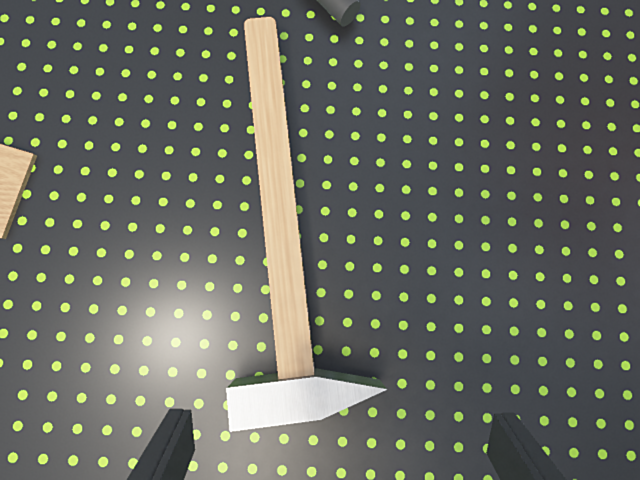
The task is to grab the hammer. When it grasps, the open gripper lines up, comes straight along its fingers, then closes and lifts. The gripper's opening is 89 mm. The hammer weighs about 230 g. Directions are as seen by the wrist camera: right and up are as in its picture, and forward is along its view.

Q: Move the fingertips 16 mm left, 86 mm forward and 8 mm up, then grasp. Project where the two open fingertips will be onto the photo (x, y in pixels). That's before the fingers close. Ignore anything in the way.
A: (220, 329) and (385, 332)

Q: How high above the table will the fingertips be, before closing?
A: 7 mm

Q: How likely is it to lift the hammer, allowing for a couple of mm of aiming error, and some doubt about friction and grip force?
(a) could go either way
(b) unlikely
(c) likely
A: c

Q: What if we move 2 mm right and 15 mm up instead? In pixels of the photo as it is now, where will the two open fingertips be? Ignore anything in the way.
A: (199, 379) and (494, 383)

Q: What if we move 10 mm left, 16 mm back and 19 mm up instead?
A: (132, 389) and (479, 394)
